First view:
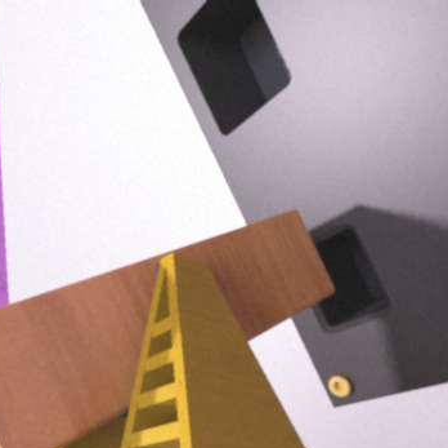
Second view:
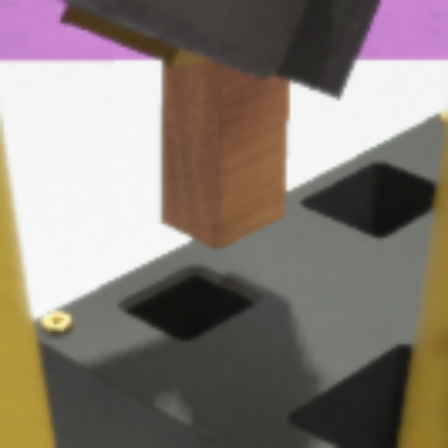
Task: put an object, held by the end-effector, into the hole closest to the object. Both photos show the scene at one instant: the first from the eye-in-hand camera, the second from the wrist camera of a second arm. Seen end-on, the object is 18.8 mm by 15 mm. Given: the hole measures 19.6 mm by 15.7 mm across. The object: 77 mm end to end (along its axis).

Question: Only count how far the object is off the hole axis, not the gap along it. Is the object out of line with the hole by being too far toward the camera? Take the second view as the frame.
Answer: No

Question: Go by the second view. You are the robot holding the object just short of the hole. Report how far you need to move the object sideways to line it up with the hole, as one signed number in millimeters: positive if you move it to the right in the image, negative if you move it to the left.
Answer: -5 mm

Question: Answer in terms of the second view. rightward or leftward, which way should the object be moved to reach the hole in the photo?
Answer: leftward
